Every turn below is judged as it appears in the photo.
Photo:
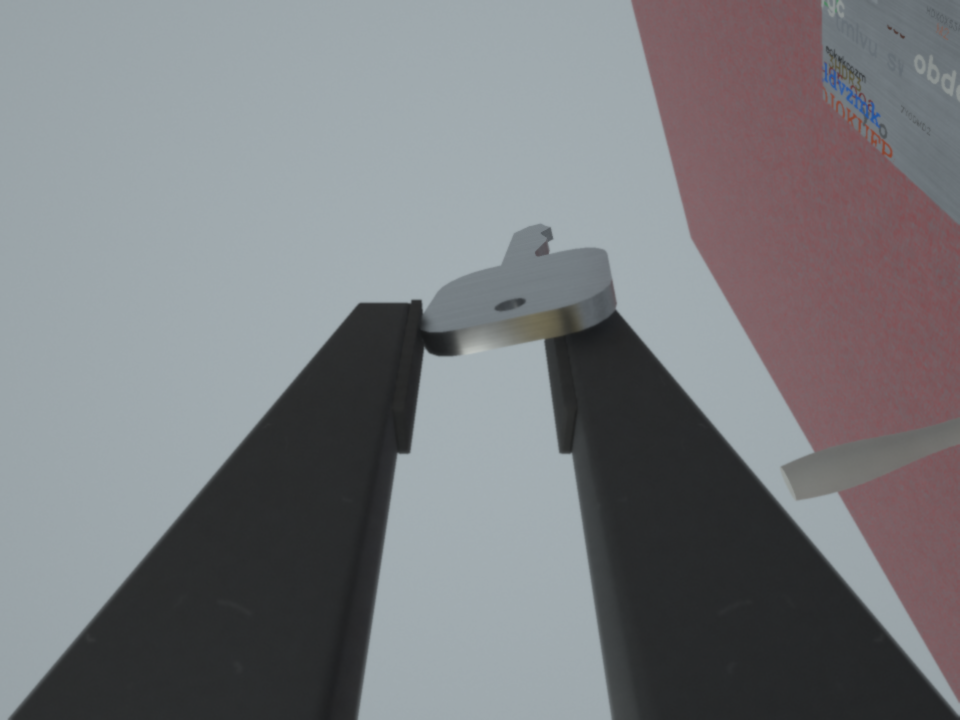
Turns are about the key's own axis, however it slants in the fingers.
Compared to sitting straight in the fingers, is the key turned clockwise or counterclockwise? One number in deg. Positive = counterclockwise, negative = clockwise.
16
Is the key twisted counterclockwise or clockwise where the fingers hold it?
counterclockwise
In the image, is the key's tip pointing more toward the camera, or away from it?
away
